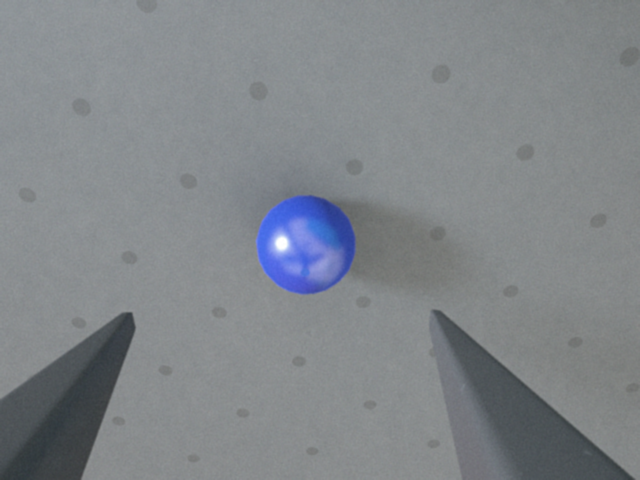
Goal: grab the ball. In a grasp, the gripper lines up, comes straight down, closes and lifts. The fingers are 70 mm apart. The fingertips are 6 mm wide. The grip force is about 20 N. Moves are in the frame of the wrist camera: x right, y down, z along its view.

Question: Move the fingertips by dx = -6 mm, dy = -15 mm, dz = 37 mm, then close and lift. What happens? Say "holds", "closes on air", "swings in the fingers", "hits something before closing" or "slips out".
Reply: holds

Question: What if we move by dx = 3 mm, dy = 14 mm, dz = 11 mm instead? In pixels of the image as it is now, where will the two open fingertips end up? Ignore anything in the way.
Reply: (161, 367) and (433, 365)

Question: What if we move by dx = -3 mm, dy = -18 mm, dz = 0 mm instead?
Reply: (121, 242) and (416, 240)

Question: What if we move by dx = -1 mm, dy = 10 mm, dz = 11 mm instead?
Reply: (144, 351) and (416, 349)

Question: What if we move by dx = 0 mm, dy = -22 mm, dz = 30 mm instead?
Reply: (169, 229) and (408, 227)

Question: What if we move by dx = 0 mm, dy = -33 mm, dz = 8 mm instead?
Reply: (144, 185) and (423, 183)

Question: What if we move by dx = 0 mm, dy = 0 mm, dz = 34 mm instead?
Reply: (174, 303) and (407, 301)

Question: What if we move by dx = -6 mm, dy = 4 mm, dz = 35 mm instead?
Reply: (154, 317) and (386, 315)
